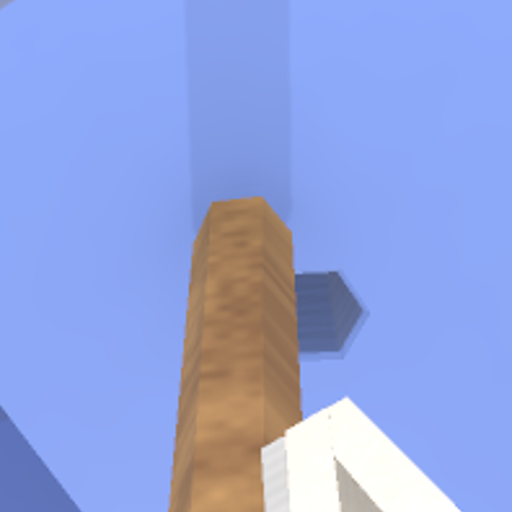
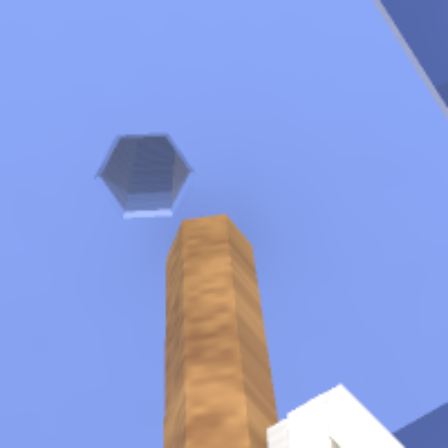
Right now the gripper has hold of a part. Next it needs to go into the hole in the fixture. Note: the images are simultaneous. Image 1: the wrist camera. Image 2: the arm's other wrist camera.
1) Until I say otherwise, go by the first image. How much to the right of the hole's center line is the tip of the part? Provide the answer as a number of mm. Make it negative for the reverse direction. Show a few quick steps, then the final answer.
Tip at (242, 235), hole at (313, 315)
Gap along the axis ≈ 0.3 mm
Pushed straight in, it lands at (242, 234)
Its miss has a component of 61.9 px to the left
Scale that way ≈ 10.24 px/mm
Offset = 61.9 / 10.24 = 6.0 mm
Answer: -6.0
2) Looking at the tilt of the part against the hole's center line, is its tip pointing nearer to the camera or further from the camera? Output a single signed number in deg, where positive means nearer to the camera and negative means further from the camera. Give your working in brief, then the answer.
If it were straight, the part would be seen about 24° from end-on
It's seen about 25° from end-on
Its rear end leans 25 - 24 = 1° further from the camera, so its tip points nearer to the camera
Answer: 1
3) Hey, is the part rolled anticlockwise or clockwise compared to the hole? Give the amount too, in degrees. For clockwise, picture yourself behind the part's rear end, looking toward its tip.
anticlockwise, 5°
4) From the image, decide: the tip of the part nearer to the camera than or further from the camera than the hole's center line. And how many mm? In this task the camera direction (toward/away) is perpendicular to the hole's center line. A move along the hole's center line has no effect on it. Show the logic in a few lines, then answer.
The first image: tip at (242, 235), hole at (313, 315)
The second image: tip at (209, 249), hole at (144, 175)
Let g be the gap along the axis, d the offset away from the first image's camera, and s the offset to the right in the first image
s ≈ -6.0 mm
In the first image it looks -8.4 mm out along the axis: 0.46 g + 0.89 d + 0.04 s = -8.4
In the second image it looks 7.1 mm out along the axis: 0.37 g - 0.9 d + 0.24 s = 7.1
Solving: g = 0.3 mm, d = -9.3 mm
Answer: nearer, 9.3 mm
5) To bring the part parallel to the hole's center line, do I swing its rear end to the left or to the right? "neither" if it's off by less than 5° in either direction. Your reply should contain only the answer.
neither
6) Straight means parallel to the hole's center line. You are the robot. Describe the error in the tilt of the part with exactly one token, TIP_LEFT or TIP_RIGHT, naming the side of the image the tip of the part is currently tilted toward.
TIP_RIGHT
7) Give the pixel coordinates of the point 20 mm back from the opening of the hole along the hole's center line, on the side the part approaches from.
(330, 425)
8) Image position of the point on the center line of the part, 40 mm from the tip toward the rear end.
(237, 481)
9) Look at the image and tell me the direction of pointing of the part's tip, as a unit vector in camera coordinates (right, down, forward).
[0.01, -0.27, 0.96]
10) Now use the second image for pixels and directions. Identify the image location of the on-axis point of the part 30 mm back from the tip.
(218, 383)
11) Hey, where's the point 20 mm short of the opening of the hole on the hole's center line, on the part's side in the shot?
(133, 252)
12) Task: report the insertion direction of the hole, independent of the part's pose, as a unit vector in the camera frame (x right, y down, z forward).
[-0.02, -0.25, 0.97]
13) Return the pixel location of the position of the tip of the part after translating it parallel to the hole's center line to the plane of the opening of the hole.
(209, 248)
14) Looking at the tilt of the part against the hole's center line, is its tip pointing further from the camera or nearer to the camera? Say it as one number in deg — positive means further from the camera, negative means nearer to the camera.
1
